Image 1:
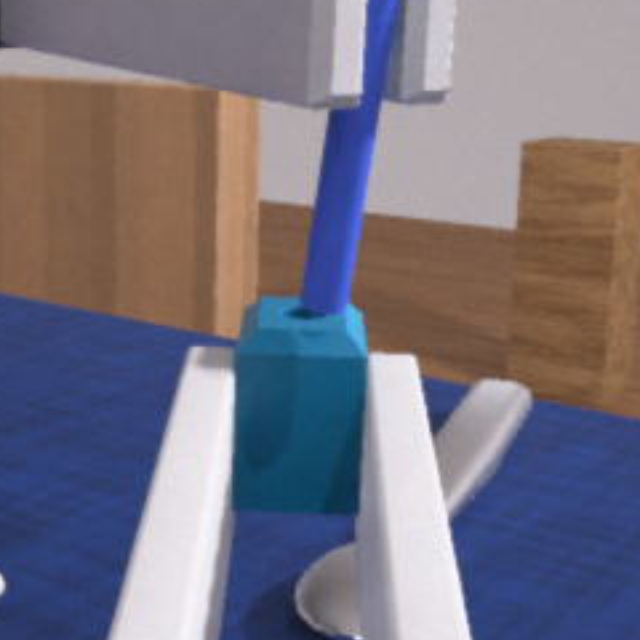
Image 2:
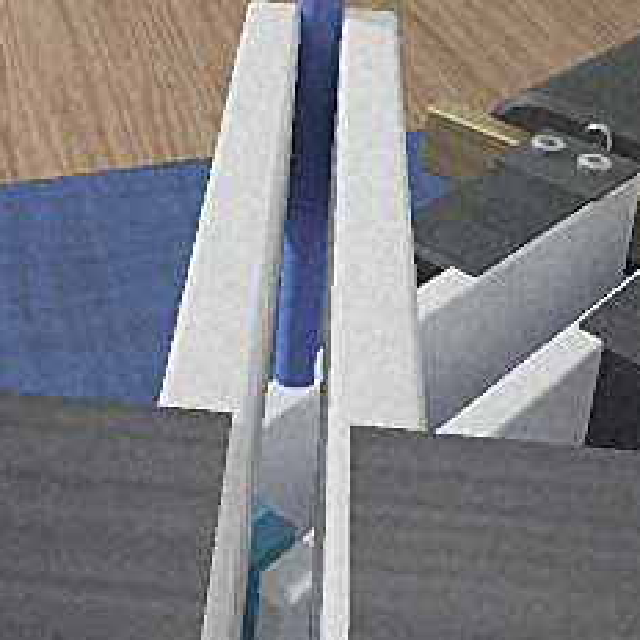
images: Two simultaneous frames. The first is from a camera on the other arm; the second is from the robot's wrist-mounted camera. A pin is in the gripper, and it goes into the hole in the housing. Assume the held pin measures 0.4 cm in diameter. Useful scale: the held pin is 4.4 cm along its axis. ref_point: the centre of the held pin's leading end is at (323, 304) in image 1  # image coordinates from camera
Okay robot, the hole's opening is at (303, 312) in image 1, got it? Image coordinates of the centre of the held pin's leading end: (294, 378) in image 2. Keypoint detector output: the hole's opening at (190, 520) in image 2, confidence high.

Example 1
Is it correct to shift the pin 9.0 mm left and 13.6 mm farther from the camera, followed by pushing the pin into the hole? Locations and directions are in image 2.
Not yet. That move goes the wrong way. Tilt the pin's tail end 10° closer to the camera, pivoting on its tip. Move the pin 9.0 mm left and 13.6 mm closer to the camera. Then push it straight in.
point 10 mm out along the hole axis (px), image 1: (307, 212)
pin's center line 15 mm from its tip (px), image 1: (350, 134)
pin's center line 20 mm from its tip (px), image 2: (309, 185)
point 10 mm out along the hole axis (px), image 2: (194, 429)
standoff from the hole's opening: 5.4 mm
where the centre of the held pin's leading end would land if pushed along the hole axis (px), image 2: (291, 423)
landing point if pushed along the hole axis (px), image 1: (320, 365)
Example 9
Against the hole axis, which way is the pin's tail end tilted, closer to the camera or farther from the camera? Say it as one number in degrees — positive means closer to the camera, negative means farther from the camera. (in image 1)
8
